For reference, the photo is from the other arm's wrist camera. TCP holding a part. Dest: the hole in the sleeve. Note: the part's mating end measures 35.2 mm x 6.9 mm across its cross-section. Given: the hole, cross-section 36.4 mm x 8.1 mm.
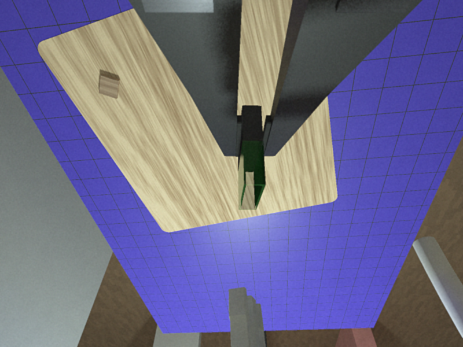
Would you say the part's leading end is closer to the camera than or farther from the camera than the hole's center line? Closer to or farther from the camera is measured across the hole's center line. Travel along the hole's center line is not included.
Closer
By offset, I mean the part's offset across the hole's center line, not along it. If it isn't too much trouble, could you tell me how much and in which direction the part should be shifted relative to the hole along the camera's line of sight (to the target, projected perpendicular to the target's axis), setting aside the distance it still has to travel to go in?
7.8 mm away from the camera
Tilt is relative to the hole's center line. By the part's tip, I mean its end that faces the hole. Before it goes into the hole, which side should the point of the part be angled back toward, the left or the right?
It should be angled back toward the right.
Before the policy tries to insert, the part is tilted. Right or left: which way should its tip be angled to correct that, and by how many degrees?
Right, 4 degrees
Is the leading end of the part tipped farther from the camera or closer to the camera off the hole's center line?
Farther
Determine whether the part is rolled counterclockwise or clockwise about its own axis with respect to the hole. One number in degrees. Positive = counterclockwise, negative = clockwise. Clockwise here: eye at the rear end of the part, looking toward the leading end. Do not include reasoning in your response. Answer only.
19
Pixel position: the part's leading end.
(246, 297)
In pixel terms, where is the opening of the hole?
(250, 198)
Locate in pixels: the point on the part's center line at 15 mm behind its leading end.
(249, 336)
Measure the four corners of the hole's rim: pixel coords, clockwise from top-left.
(246, 185), (263, 185), (254, 209), (240, 209)
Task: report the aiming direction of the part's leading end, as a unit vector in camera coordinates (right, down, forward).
[-0.05, -0.79, 0.61]
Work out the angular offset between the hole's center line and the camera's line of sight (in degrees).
70 degrees
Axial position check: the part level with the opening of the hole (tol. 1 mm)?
No
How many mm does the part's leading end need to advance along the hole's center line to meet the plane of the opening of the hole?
49.1 mm
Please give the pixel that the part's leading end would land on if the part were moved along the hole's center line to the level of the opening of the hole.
(243, 193)
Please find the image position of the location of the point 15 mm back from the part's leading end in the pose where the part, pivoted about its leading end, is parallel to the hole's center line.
(246, 336)
